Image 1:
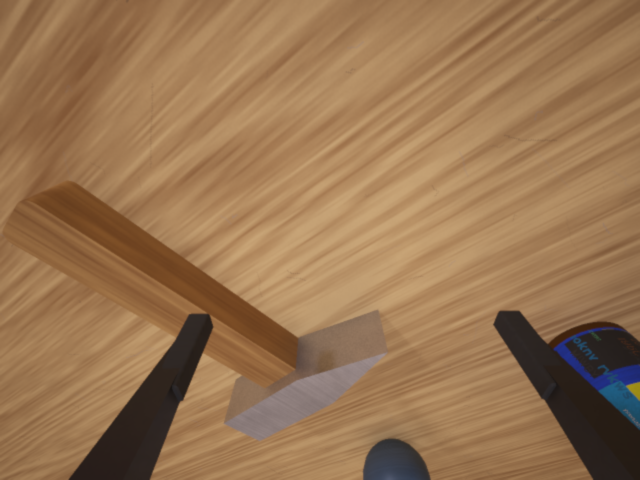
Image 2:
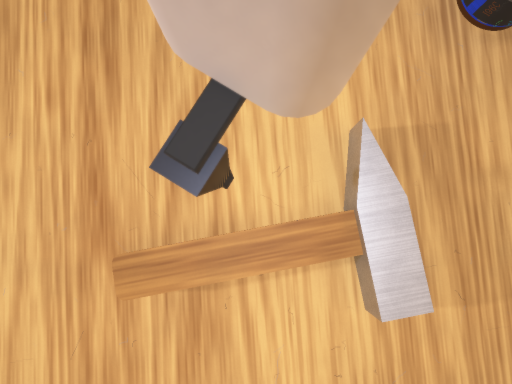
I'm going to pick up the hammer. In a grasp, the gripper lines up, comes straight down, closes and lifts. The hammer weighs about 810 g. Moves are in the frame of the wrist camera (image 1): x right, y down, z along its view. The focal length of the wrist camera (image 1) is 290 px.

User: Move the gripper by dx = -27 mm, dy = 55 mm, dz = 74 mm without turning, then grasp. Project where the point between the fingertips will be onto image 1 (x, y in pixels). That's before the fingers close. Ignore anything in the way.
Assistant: [296, 373]

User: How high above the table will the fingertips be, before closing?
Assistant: 20 mm

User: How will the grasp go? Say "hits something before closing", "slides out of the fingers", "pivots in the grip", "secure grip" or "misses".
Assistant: slides out of the fingers
